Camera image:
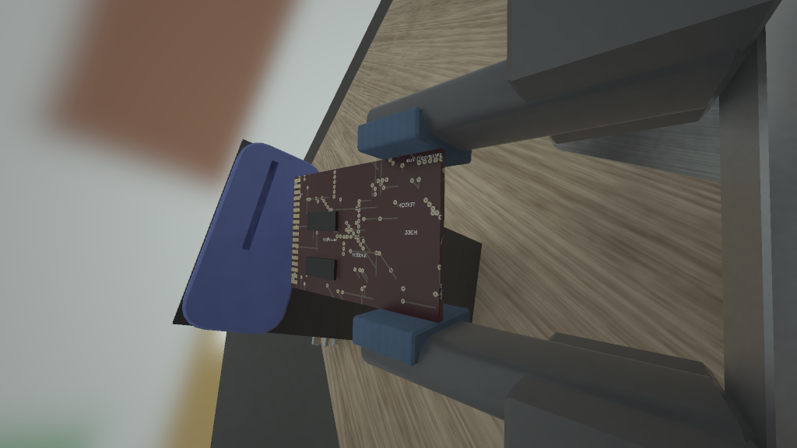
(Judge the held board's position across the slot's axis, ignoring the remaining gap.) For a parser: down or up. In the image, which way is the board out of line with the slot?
down

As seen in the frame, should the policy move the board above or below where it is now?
Above

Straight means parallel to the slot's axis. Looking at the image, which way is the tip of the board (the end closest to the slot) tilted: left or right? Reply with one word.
left

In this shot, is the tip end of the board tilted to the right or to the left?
It's tilted to the left.

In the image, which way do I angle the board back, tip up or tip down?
Tip down

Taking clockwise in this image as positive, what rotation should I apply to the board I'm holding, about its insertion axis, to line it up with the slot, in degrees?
+16°

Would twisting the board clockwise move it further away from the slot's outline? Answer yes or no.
No

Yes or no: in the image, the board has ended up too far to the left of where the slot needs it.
No

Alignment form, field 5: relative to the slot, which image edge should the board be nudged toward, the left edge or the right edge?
Left edge

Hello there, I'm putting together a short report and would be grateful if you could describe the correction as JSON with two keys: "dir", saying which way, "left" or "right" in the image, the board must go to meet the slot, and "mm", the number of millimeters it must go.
{"dir": "left", "mm": 6.0}
